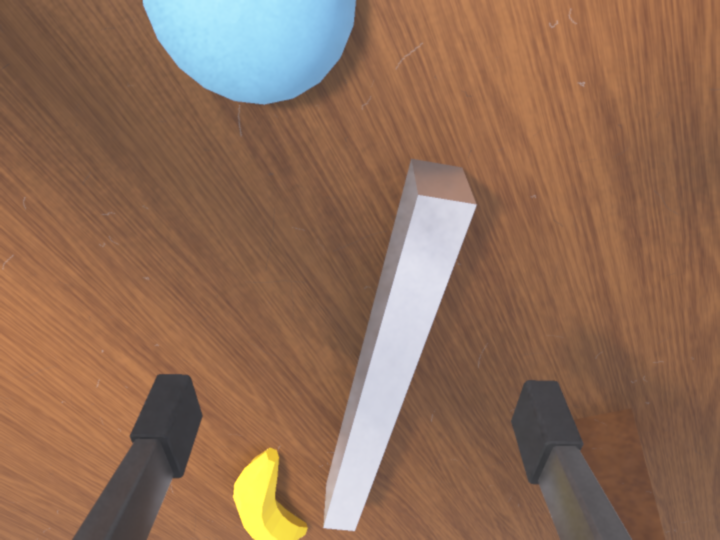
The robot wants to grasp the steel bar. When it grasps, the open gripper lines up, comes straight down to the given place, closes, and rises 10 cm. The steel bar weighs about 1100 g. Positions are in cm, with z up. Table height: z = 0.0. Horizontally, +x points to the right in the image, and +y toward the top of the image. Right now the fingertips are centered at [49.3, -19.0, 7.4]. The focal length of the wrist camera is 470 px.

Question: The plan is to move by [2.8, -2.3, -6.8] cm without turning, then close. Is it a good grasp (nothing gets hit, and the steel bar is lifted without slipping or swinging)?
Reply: No.

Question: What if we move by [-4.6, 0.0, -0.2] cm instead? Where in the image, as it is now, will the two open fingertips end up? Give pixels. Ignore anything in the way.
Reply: [60, 389] and [375, 394]

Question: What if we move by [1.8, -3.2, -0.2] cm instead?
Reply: [266, 446] and [546, 450]
